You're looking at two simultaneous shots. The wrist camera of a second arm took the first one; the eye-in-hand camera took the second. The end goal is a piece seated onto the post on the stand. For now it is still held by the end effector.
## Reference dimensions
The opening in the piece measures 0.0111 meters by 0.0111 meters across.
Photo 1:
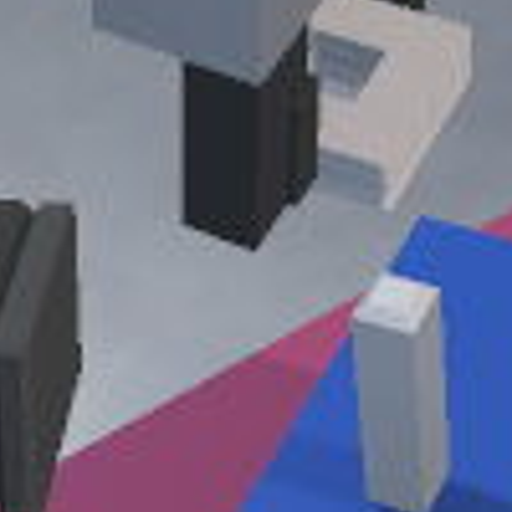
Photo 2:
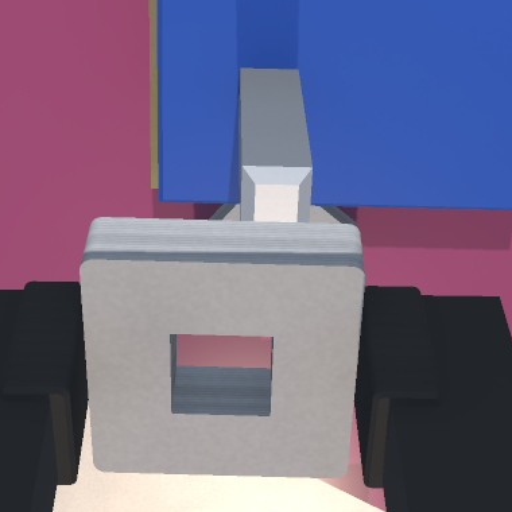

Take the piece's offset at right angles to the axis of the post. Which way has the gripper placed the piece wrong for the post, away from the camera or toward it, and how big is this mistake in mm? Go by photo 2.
Toward the camera, 4.1 mm.
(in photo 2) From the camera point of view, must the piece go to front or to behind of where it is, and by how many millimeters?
To behind, 4.1 mm
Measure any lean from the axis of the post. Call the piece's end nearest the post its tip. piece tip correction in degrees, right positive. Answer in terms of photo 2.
-2
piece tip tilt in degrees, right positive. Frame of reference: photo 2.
2
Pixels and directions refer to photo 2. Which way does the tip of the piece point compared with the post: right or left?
Right
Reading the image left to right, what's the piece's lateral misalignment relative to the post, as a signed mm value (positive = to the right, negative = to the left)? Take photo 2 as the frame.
-7.3 mm
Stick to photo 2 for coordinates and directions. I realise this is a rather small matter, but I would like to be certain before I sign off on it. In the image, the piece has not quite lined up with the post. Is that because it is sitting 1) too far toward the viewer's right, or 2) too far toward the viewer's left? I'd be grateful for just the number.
2
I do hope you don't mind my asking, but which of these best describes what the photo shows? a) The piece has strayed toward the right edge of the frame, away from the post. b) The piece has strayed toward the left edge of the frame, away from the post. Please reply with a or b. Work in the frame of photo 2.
b
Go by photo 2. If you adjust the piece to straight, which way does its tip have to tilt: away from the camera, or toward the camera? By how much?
Away from the camera, 5 degrees
